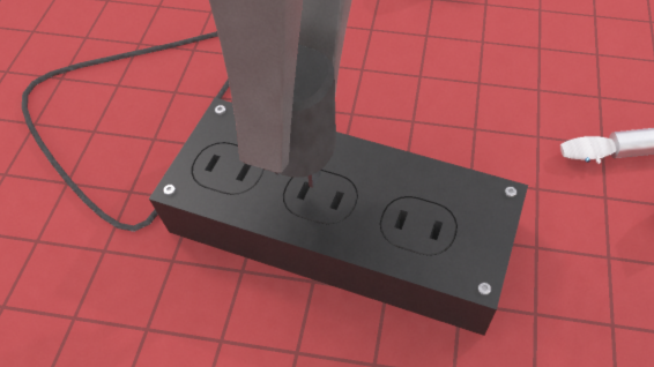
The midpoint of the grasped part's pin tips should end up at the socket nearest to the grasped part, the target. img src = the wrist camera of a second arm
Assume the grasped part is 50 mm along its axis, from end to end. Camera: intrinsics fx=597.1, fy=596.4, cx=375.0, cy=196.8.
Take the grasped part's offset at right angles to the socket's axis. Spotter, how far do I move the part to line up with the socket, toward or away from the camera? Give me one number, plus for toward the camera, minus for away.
+2.7 mm

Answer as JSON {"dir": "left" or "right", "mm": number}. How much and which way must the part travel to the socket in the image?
{"dir": "right", "mm": 6.4}

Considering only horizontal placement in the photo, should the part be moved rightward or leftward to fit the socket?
It should be moved rightward.

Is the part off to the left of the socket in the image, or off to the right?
It's off to the left.

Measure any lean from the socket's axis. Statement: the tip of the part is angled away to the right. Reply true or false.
false

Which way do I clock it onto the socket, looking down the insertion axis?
Counterclockwise

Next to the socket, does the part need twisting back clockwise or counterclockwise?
counterclockwise

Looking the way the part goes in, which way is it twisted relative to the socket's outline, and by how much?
Clockwise, 3°
